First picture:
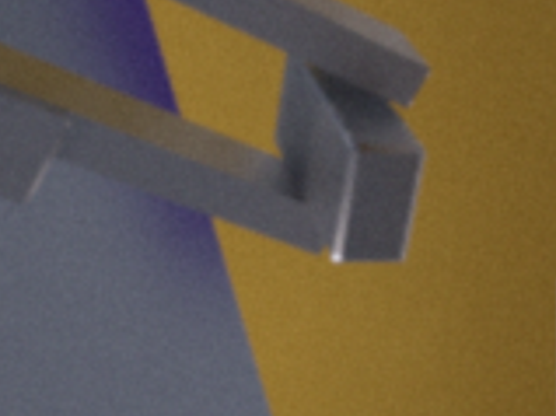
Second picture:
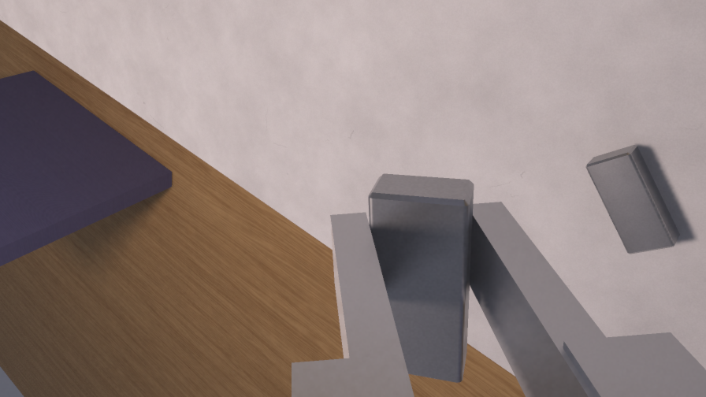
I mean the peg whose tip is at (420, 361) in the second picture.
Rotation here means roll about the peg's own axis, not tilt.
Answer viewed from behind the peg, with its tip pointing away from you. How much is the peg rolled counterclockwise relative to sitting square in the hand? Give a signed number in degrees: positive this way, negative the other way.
-21
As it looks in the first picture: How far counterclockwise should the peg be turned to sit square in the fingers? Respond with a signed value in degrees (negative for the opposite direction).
-21
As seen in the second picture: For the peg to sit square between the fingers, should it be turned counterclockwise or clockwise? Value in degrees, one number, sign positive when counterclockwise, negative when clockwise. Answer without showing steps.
21
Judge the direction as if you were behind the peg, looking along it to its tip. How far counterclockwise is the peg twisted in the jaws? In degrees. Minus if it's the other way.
-21
